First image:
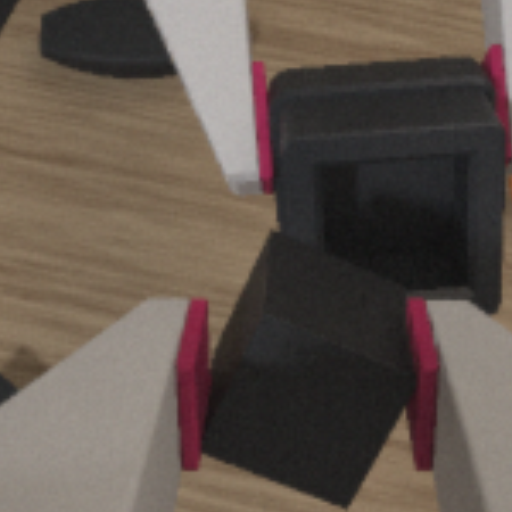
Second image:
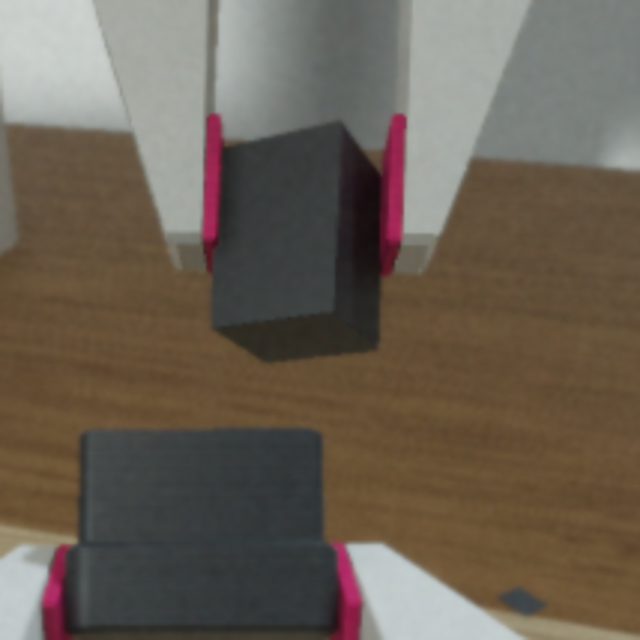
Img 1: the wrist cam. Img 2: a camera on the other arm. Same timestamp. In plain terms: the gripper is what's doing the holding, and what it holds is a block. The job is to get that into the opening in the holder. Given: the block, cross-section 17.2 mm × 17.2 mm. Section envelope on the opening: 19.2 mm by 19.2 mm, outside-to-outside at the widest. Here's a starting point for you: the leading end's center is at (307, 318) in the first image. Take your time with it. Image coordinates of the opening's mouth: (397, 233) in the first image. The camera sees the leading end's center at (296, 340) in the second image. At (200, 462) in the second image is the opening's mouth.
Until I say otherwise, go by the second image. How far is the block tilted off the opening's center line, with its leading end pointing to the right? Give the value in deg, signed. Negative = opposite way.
-3
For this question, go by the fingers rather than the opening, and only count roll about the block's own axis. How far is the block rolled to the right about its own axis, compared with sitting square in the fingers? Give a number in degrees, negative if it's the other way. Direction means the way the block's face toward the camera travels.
-25
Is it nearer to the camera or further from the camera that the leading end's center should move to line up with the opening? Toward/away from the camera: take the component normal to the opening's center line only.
nearer
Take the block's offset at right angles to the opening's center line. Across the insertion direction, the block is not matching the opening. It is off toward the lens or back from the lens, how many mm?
Back from the lens, 3 mm.
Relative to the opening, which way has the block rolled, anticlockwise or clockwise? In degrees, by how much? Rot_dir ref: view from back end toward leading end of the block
clockwise, 28 degrees
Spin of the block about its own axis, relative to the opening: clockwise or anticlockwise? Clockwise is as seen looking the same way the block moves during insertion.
clockwise
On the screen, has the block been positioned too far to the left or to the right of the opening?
It has been positioned too far to the right.
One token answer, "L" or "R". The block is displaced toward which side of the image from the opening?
R
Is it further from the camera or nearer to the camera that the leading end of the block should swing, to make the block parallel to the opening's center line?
nearer
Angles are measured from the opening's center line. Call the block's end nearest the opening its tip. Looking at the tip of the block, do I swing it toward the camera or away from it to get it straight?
Toward
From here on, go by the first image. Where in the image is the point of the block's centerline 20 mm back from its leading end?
(307, 397)
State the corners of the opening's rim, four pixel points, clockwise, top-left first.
(321, 170), (470, 159), (468, 290), (328, 301)
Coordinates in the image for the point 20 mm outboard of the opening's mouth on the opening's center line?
(417, 306)
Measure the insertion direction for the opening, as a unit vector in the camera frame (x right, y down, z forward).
[-0.06, -0.53, 0.85]
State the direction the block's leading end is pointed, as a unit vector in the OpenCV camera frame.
[-0.01, -0.44, 0.90]
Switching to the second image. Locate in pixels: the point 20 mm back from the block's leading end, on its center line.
(302, 193)
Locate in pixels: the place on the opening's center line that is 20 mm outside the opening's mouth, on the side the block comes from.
(200, 316)
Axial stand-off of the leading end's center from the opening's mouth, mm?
17 mm
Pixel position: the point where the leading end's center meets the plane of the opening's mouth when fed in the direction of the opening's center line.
(298, 466)
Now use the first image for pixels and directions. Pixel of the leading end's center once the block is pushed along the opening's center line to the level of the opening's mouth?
(301, 253)
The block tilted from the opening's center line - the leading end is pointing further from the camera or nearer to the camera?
further
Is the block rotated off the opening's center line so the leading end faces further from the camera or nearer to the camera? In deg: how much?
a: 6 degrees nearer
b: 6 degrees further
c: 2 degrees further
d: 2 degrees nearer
b
